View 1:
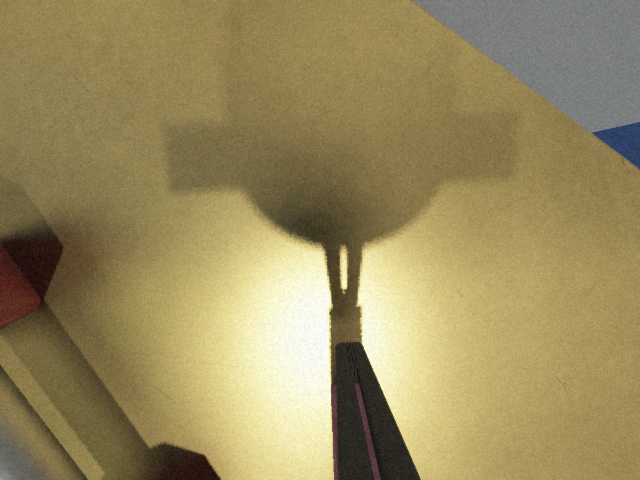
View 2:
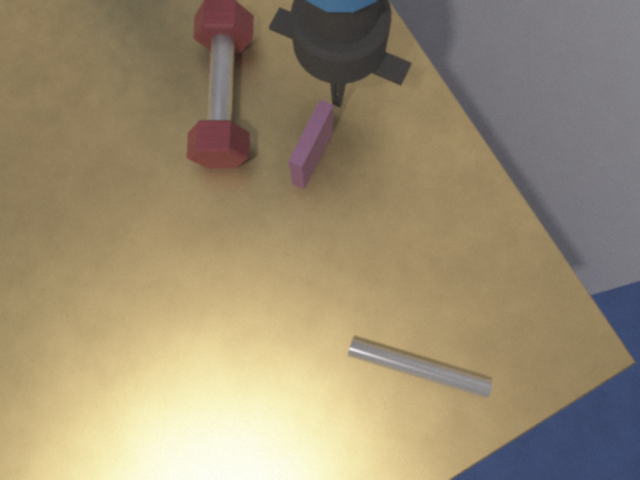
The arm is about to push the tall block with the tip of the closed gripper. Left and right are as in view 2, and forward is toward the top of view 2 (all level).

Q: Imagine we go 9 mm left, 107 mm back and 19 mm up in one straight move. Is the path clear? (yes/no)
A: no
